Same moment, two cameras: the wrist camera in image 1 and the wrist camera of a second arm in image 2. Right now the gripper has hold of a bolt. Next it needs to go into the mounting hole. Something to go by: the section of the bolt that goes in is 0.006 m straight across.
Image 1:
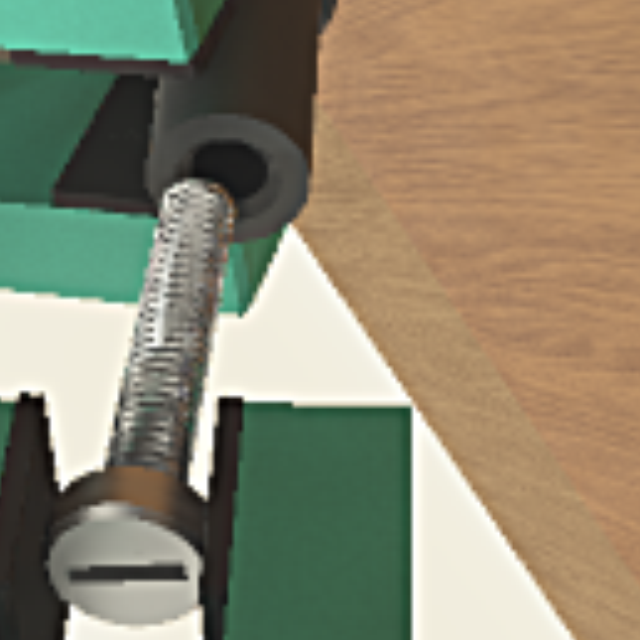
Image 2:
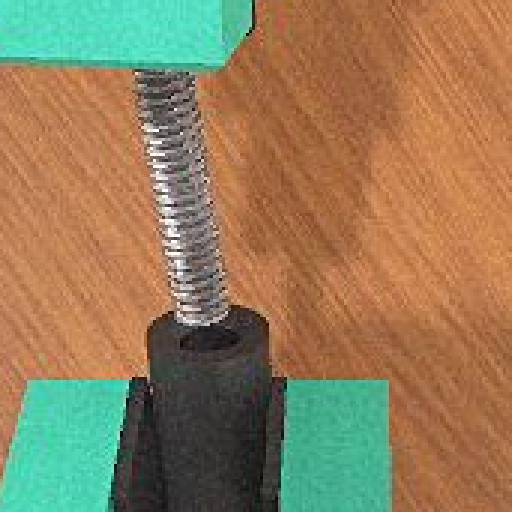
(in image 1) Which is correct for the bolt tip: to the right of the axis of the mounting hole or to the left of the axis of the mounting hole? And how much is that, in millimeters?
2.1 mm left
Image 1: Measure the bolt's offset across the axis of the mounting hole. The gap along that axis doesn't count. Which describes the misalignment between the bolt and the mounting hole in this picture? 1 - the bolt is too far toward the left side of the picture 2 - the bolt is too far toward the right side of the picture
1
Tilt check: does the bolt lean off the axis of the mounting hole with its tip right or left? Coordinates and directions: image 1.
right
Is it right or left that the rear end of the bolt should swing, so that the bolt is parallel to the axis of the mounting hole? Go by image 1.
right
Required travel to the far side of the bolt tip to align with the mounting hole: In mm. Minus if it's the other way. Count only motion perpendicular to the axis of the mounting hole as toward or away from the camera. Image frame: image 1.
-0.4
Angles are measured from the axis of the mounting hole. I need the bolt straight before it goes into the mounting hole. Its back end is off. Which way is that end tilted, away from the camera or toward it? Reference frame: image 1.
Toward the camera.
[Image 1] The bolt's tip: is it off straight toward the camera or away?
Away, by 4°.
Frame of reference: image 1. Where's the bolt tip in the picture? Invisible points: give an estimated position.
[198, 207]
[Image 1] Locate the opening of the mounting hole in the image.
[228, 180]
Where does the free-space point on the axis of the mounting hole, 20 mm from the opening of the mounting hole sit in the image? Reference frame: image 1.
[210, 354]
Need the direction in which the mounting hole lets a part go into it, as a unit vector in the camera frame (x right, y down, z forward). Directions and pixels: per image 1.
[0.02, -0.72, 0.69]
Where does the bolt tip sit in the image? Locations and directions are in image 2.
[202, 313]
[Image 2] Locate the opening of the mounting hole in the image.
[207, 331]
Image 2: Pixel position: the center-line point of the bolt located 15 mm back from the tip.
[179, 178]
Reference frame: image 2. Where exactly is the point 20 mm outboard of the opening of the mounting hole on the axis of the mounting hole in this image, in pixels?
[193, 151]
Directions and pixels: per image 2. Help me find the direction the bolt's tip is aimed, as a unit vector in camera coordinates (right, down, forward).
[0.07, 0.83, 0.56]
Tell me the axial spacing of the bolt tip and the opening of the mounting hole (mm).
3.3
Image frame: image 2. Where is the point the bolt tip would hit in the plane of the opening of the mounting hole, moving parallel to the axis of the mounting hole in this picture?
[204, 341]
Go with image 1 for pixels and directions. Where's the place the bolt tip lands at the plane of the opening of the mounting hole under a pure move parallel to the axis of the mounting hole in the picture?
[202, 180]
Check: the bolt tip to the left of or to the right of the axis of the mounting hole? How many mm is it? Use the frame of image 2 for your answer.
0.4 mm left
